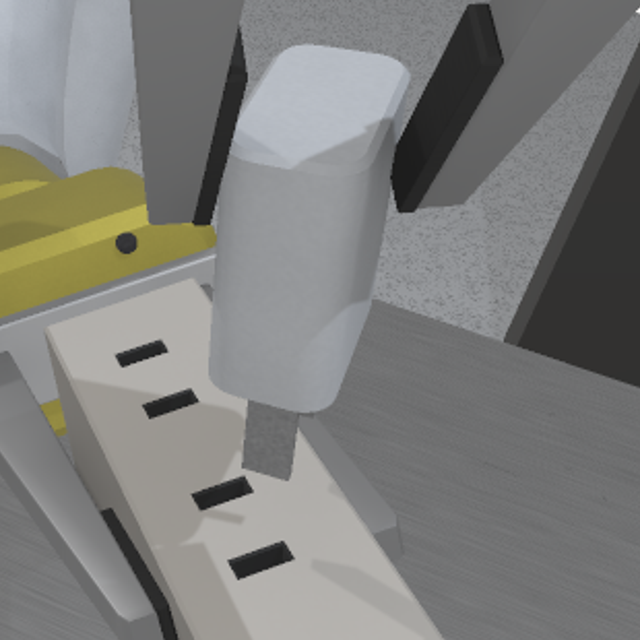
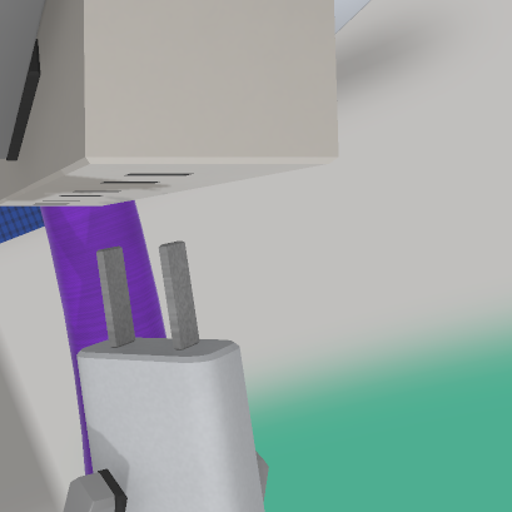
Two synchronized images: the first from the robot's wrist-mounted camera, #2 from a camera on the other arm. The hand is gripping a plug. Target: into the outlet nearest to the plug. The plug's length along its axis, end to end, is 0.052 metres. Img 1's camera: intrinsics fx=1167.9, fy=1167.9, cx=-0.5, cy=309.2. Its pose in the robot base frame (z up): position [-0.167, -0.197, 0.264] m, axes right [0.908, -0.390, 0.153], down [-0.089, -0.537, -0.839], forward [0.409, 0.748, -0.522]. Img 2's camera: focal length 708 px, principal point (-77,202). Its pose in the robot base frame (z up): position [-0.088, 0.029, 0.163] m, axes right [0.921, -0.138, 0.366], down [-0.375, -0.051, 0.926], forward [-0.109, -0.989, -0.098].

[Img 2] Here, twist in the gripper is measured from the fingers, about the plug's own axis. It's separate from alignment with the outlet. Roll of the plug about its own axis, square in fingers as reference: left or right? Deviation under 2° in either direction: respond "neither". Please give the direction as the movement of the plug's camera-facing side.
Right
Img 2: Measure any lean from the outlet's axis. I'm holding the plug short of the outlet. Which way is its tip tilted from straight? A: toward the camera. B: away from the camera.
A
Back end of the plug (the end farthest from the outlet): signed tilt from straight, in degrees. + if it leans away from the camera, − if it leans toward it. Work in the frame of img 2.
2°
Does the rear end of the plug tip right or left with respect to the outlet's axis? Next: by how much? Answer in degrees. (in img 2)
Right, 7°
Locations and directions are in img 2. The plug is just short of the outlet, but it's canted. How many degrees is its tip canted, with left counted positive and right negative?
+7°
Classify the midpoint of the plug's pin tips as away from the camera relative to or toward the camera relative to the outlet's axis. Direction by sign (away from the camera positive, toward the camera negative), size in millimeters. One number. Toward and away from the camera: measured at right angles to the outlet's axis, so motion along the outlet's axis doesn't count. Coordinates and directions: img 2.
-1.7
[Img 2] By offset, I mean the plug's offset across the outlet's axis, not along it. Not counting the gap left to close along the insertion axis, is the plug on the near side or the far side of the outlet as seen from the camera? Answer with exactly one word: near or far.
near
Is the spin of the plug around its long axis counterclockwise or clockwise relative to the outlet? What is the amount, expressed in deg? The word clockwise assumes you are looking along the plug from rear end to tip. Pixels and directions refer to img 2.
Clockwise, 41°
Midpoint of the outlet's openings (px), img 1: (241,525)
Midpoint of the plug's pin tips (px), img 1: (279,441)
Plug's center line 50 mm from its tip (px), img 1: (318,118)
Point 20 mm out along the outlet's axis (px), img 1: (231,426)
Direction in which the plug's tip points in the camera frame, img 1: [0.06, 0.78, 0.63]
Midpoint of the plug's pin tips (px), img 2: (139,245)
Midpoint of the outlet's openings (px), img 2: (88,193)
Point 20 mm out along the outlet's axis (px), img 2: (89,302)
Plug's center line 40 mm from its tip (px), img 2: (171,469)
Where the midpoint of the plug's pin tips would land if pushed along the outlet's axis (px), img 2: (138,192)
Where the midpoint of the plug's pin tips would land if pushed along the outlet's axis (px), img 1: (282,486)
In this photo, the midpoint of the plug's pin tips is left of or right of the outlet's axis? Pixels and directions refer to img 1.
Right
